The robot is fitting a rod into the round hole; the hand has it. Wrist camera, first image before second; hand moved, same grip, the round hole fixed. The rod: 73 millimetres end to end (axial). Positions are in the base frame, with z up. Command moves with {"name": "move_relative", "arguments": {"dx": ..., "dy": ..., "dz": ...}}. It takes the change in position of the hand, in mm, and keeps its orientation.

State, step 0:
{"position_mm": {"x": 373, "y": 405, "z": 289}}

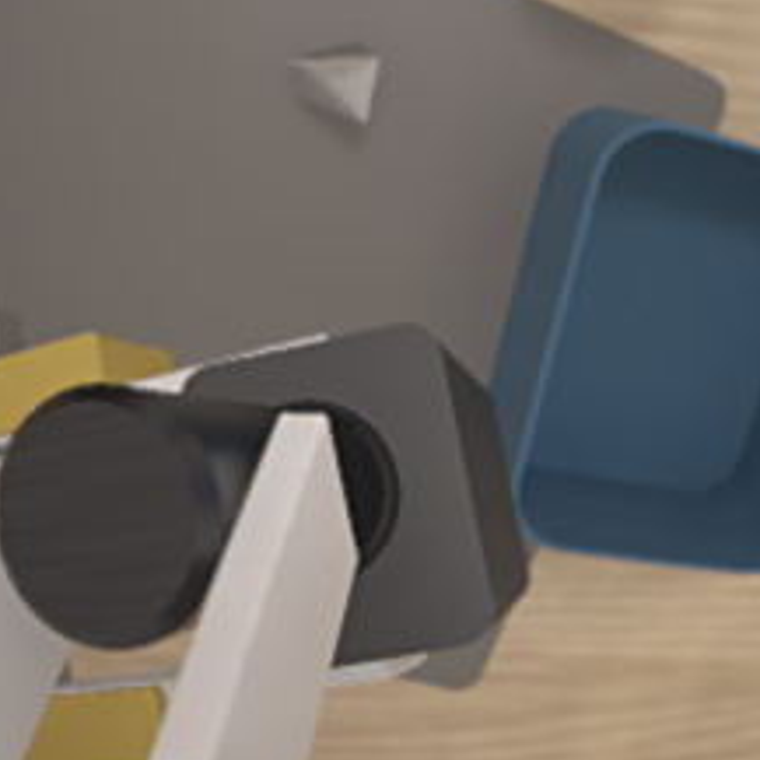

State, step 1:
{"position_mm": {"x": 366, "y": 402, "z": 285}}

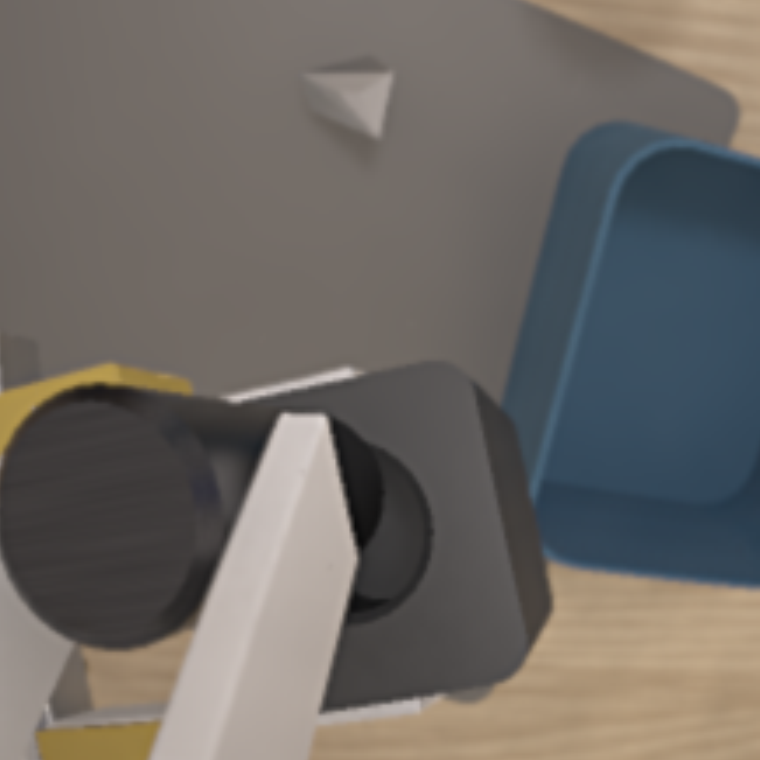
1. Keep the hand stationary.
{"name": "move_relative", "arguments": {"dx": 0, "dy": 0, "dz": 0}}
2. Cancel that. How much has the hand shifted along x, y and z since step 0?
{"x": -7, "y": -3, "z": -4}
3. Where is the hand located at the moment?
{"x": 366, "y": 402, "z": 285}
